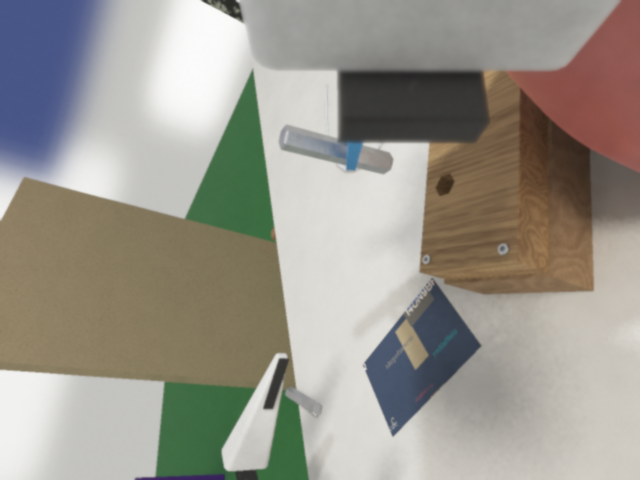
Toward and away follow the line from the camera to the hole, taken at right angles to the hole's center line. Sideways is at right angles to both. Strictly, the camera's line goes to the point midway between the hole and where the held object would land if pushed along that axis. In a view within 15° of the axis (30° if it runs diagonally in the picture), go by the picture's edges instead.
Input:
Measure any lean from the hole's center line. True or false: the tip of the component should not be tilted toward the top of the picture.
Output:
True
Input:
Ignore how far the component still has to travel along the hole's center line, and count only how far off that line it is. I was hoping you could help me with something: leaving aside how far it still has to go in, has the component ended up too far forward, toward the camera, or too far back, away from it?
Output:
back
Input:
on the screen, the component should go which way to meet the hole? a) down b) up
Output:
b
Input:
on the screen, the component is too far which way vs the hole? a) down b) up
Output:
a
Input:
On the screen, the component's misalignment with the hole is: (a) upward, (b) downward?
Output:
(b) downward
